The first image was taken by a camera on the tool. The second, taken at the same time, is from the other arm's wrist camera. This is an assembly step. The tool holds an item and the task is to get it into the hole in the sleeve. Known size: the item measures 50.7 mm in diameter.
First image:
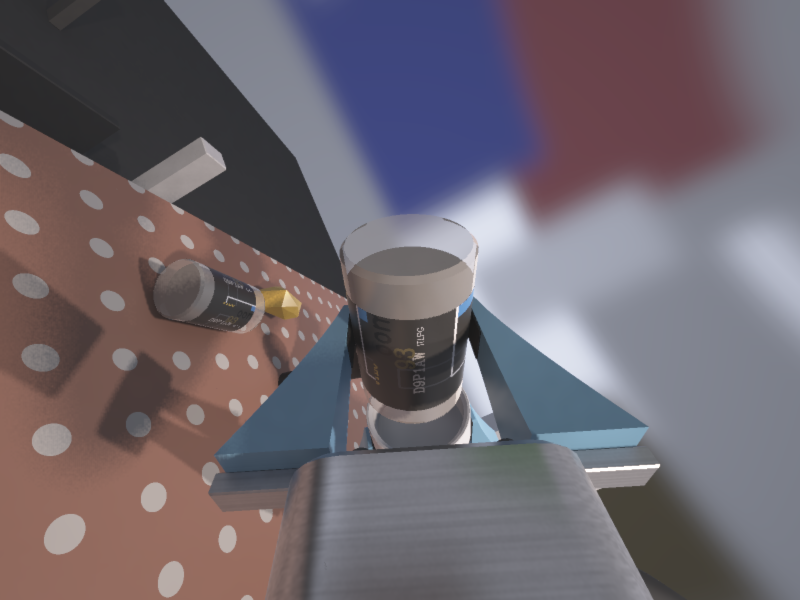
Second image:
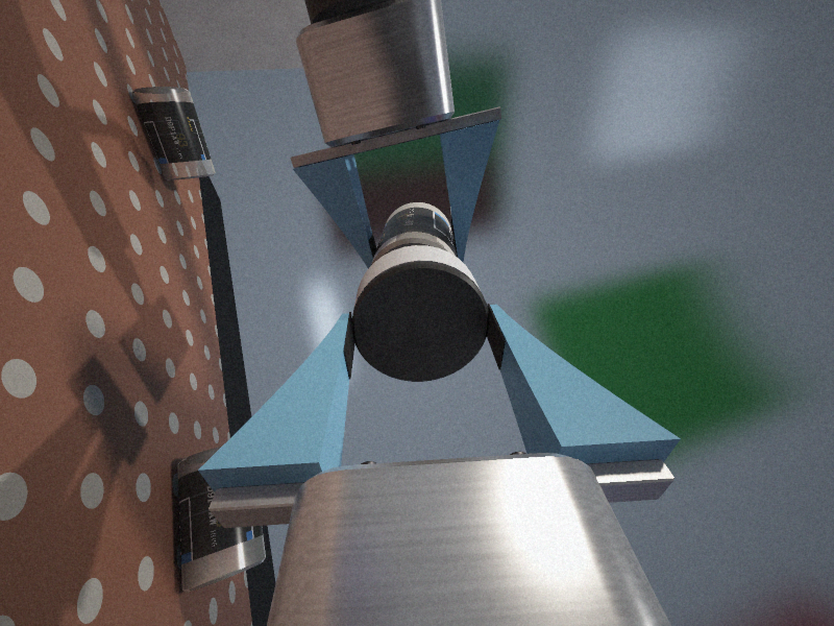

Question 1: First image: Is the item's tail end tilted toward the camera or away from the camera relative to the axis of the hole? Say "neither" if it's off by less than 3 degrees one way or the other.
neither
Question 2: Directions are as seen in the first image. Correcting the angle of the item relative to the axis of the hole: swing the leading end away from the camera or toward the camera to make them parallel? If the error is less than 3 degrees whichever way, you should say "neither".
neither
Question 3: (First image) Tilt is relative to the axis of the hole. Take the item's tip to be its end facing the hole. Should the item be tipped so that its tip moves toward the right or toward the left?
Its tip should move toward the right.
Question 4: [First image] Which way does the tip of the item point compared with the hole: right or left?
Left
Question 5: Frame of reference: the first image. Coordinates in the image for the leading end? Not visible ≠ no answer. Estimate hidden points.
(411, 381)
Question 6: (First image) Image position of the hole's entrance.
(416, 407)
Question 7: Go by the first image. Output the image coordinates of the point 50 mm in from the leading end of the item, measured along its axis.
(409, 307)
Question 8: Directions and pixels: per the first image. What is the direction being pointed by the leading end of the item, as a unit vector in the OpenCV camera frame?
[0.06, 0.77, 0.63]
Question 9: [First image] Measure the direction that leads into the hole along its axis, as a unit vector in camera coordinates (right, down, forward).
[0.15, 0.77, 0.62]
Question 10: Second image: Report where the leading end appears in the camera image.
(414, 284)
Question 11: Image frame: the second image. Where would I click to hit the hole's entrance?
(417, 304)
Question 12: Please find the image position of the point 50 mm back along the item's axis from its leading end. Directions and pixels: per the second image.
(416, 251)
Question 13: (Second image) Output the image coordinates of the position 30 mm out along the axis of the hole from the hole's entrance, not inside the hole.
(413, 279)
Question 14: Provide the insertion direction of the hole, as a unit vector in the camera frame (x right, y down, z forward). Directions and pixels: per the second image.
[0.04, 0.51, -0.86]
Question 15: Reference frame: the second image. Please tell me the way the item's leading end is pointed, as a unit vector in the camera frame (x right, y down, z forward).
[-0.05, 0.53, -0.85]
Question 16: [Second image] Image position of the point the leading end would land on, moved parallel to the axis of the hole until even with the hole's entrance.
(416, 304)
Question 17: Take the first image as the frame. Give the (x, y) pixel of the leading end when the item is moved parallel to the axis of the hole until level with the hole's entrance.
(416, 407)
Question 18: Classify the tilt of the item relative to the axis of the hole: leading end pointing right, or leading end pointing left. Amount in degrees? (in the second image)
left, 5 degrees
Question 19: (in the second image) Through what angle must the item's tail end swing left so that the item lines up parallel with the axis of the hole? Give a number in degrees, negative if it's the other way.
5
